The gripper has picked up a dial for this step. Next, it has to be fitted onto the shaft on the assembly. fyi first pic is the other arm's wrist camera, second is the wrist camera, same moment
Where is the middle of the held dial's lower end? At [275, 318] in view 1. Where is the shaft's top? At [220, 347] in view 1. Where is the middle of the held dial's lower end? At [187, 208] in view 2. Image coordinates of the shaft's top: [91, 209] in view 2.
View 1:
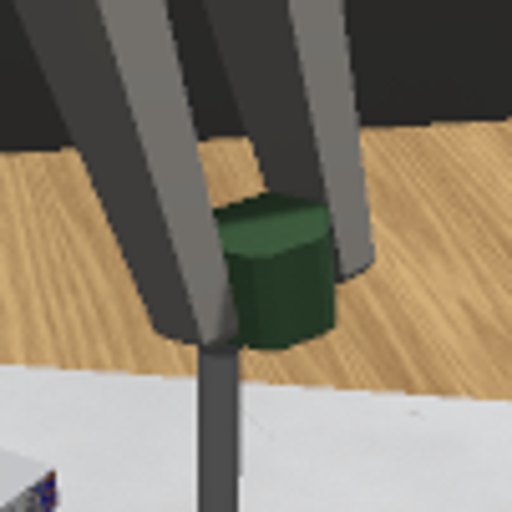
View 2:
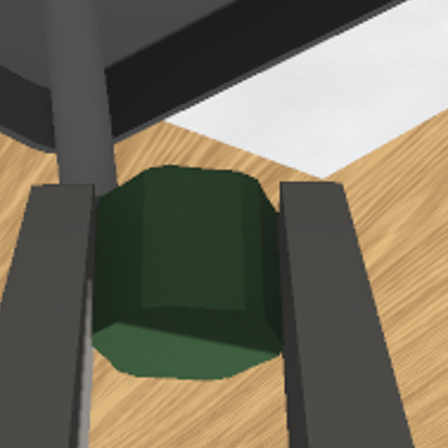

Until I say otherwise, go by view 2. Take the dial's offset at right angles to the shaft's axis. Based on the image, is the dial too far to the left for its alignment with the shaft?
No
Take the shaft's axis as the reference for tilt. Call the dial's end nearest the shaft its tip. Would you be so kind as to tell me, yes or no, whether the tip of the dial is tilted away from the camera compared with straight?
Yes
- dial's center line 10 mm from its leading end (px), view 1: [267, 251]
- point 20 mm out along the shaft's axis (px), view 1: [222, 204]
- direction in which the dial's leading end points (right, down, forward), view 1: [0.11, 0.83, 0.55]
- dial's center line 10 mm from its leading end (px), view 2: [188, 303]
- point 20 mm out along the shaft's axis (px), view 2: [112, 413]
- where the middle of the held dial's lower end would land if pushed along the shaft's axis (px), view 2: [185, 196]
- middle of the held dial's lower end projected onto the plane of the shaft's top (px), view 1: [274, 327]
